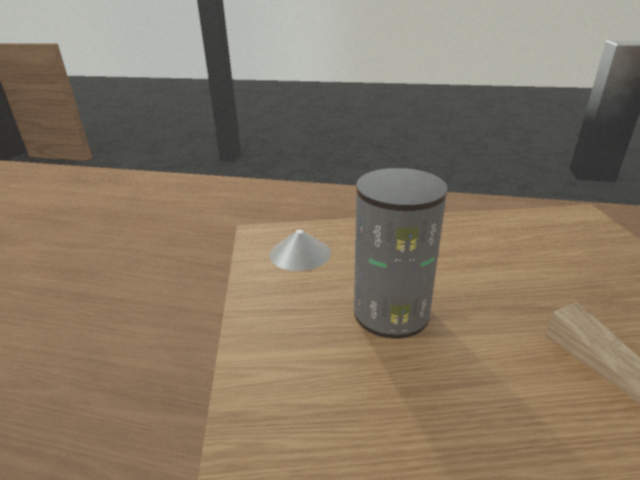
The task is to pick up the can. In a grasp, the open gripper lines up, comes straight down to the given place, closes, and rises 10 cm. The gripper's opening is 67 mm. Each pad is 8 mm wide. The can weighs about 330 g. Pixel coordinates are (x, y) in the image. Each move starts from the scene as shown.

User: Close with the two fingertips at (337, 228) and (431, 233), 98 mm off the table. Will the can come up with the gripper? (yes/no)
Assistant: no

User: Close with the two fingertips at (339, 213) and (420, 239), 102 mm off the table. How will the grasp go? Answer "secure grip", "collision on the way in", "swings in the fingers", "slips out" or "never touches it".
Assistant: slips out
